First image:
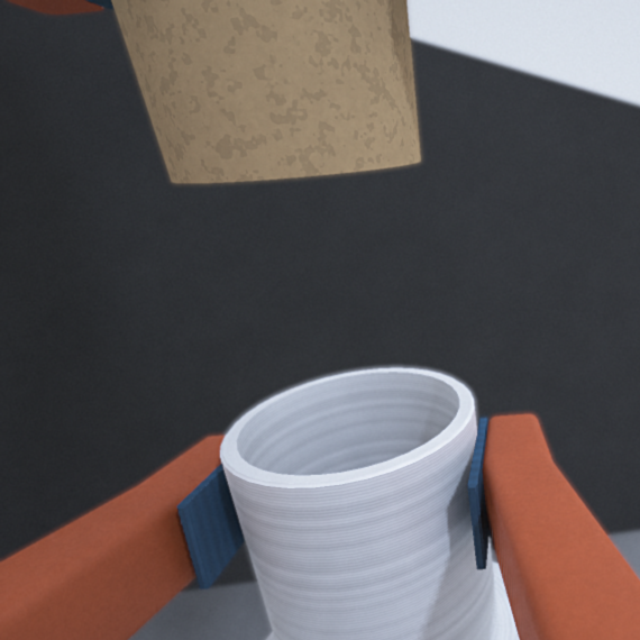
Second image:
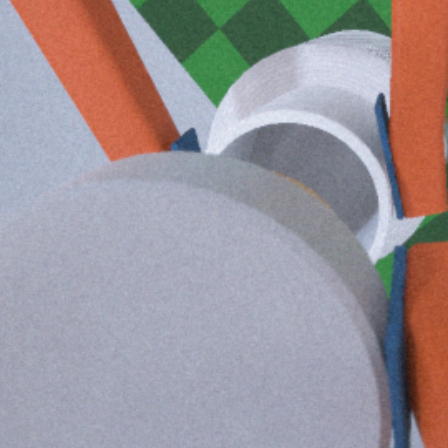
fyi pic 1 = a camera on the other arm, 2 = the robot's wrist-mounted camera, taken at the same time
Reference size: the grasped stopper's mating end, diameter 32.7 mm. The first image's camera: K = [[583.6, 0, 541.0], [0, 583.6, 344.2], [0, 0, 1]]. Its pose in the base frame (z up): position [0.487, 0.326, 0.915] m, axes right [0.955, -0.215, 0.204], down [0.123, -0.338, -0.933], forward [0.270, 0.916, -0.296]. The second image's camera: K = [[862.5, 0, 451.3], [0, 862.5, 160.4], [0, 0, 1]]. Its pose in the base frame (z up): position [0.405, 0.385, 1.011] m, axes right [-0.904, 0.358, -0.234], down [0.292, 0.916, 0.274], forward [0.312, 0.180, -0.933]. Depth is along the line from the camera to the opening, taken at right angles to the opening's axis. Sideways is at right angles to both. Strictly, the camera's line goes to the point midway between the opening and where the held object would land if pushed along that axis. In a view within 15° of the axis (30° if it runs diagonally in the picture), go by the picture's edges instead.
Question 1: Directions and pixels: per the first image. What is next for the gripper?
It's lined up and straight, so guide it straight in.
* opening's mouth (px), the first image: (353, 414)
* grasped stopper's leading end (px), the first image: (304, 169)
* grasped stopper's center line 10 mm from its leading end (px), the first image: (287, 88)
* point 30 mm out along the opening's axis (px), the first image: (314, 220)
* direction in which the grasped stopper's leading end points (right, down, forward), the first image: [0.06, 0.93, 0.36]
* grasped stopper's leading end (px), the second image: (247, 272)
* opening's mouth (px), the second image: (289, 211)
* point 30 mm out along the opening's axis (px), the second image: (257, 259)
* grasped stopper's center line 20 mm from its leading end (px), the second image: (211, 324)
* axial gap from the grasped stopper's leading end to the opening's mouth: 36.8 mm
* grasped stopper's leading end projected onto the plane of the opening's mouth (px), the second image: (289, 210)
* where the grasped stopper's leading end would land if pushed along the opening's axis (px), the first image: (353, 415)
